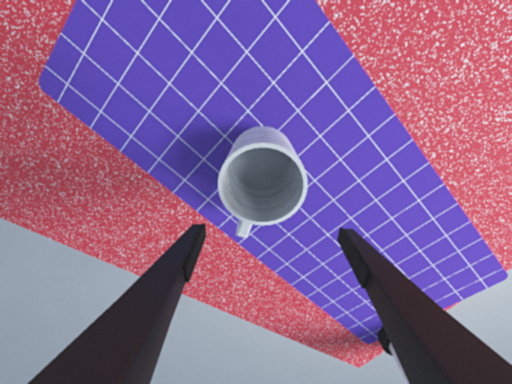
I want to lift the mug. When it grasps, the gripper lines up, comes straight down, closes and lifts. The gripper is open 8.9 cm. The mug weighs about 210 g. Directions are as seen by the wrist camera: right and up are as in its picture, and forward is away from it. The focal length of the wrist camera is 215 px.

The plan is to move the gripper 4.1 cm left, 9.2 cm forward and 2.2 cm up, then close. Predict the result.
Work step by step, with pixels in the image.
Open fingertips: (188, 194) and (269, 197)
Their height above the table: 4.4 cm
Way in: a finger hits the mug at (270, 220).
Answer: A finger hits the mug on the way in.

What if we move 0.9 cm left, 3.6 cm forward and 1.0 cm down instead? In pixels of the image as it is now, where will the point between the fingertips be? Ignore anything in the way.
(258, 234)

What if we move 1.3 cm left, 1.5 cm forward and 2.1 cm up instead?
(253, 199)
